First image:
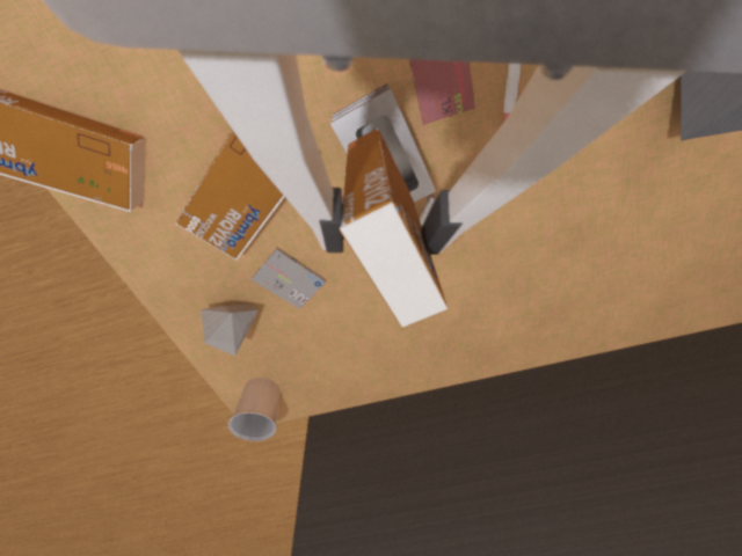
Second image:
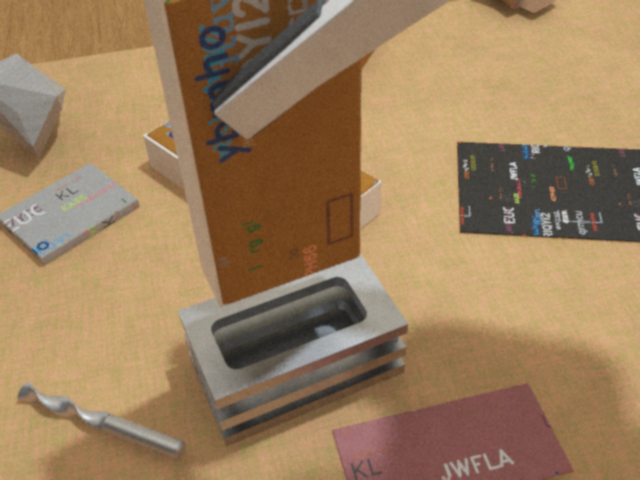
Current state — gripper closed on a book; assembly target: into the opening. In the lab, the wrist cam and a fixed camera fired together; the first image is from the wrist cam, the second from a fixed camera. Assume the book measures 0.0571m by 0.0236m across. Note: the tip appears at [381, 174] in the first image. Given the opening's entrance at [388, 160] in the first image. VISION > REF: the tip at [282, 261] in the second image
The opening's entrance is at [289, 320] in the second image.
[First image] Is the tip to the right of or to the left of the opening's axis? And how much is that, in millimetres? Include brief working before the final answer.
Tip at [381, 174], opening at [388, 160]
Gap along the axis ≈ 27.5 mm
Pushed straight in, it lands at [379, 162]
Its miss has a component of 9.1 px to the left
Scale that way ≈ 1.37 px/mm
Offset = 9.1 / 1.37 = 6.6 mm
Final answer: Left, 6.6 mm

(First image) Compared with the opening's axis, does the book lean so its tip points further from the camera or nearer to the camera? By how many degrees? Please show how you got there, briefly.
If it were straight, the book would be seen about 19° from end-on
It's seen about 19° from end-on
Its tail end leans 19 - 19 = 0°
Final answer: 0°

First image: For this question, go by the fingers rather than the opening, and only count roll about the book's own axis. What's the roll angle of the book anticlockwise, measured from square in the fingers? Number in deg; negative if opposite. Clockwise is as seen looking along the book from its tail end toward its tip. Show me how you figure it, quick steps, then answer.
Across its tip, its midline runs from [367, 182] to [396, 167]
Square in the fingers, that would run from [365, 174] to [397, 175]
So it's rolled about 30° anticlockwise
Final answer: 30

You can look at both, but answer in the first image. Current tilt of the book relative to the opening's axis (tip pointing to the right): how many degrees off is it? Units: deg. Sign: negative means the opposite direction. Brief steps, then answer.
Tip at [381, 174]
50 mm back along its center line: [386, 203]
If it were straight, that would be at [386, 203]
The difference has a component of 0.0 px to the right
At about 1.78 px/mm, that's 0.0 / 1.78 = 0.0 mm
Its tail end leans asin(0.0 / 50) = 0° that way
Final answer: 0
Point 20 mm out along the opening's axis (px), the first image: [390, 168]
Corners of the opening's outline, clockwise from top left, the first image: [353, 131], [386, 112], [420, 186], [390, 202]
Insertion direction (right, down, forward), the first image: [-0.03, -0.56, 0.83]
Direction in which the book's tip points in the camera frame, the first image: [-0.03, -0.56, 0.83]
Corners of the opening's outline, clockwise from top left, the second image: [207, 323], [342, 273], [371, 318], [229, 373]
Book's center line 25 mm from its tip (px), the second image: [277, 214]
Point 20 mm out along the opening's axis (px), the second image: [286, 287]
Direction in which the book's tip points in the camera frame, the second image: [0.02, 0.70, 0.71]
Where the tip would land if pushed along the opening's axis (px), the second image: [286, 307]

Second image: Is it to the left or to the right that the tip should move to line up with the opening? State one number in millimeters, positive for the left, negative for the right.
-0.5

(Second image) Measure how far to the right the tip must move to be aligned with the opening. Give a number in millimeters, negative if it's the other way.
0.5
